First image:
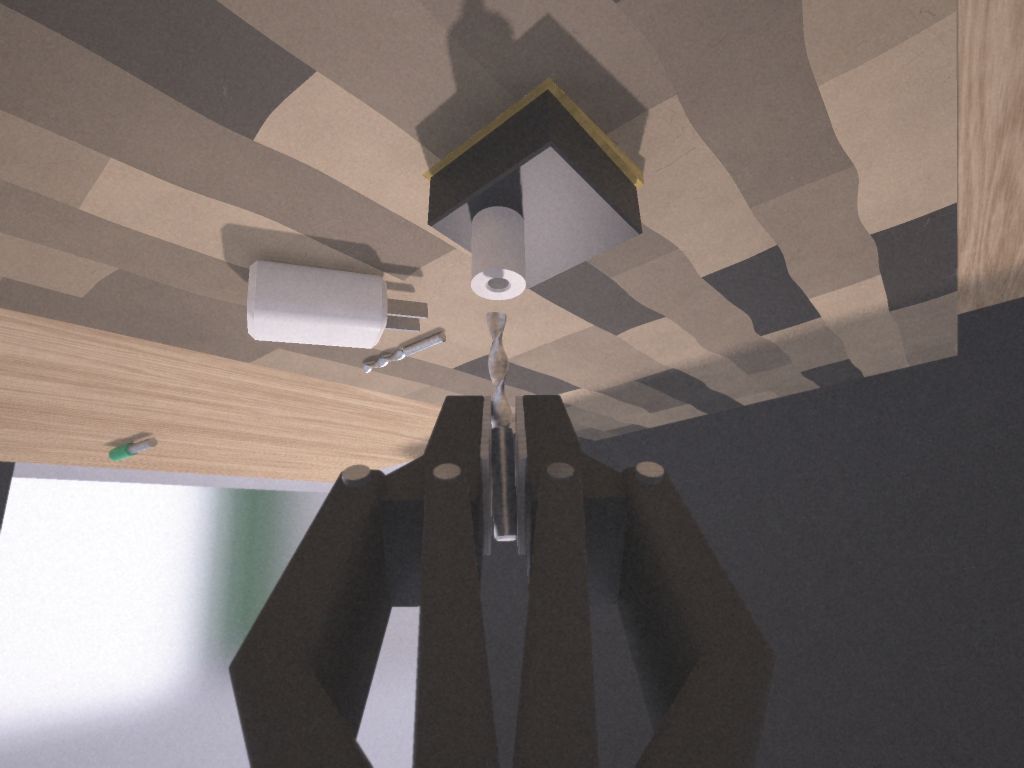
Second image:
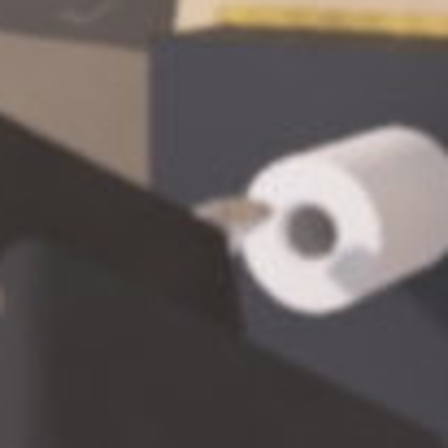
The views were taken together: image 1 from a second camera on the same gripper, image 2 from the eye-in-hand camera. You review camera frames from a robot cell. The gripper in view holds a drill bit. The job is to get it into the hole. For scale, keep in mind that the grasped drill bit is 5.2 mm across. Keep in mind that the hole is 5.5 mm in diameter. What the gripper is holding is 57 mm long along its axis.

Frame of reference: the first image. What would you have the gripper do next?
Tilt the drill bit's rear end 2.1° to the left, pivoting on its leading end. Shift the drill bit 0.05 cm to the right and 0.32 cm nearer to the camera. Then guide it straight in.
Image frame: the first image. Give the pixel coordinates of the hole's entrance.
[498, 285]
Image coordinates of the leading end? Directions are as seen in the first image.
[496, 314]
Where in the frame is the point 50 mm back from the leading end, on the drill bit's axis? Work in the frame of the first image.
[505, 509]
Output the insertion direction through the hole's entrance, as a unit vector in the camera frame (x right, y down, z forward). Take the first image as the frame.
[-0.01, -0.92, 0.40]
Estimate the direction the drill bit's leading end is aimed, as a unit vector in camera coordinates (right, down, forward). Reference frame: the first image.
[-0.05, -0.92, 0.40]
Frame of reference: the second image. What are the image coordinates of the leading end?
[253, 217]
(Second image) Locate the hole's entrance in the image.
[308, 234]
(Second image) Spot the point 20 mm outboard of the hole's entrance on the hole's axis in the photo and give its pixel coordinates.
[196, 279]
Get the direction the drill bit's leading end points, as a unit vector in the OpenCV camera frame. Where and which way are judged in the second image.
[0.54, -0.19, 0.82]
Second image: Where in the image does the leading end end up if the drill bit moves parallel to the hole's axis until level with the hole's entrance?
[289, 205]
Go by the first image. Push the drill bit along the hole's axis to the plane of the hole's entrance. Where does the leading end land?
[496, 292]
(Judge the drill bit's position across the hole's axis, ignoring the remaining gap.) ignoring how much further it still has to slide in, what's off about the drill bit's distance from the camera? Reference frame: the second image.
it's too far
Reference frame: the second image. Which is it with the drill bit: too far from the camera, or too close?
Too far from the camera, 0.8 mm.
